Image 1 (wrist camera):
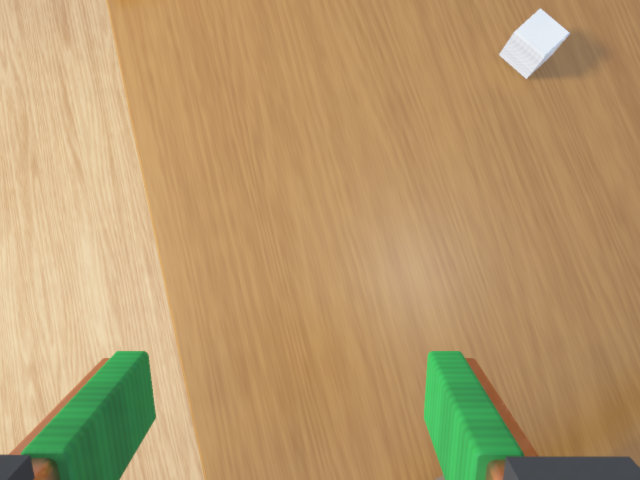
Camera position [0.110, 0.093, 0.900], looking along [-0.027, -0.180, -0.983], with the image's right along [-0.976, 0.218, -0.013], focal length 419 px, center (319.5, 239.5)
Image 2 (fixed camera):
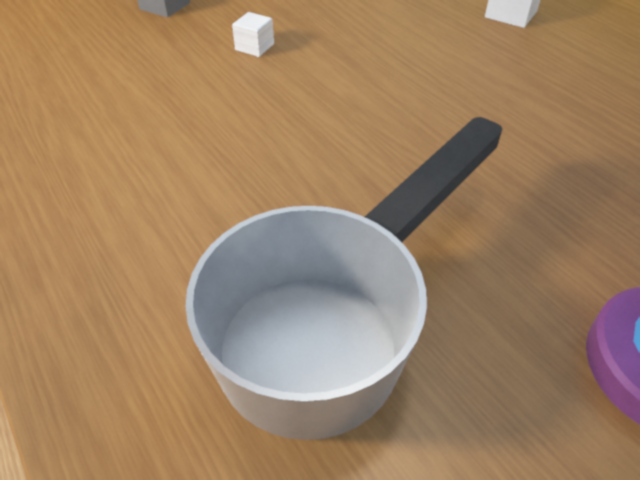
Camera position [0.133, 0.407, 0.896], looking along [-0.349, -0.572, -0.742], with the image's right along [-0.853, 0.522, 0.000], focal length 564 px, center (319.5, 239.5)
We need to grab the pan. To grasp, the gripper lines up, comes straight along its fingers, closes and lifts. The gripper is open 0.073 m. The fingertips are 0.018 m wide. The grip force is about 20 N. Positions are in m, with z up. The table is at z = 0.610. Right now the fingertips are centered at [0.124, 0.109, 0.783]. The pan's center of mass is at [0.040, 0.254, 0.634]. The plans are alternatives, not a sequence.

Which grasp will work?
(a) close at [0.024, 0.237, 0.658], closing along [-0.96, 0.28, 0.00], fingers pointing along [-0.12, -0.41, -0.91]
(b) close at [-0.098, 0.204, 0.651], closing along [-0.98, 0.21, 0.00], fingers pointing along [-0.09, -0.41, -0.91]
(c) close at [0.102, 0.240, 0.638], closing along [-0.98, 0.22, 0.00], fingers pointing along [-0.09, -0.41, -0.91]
(c)
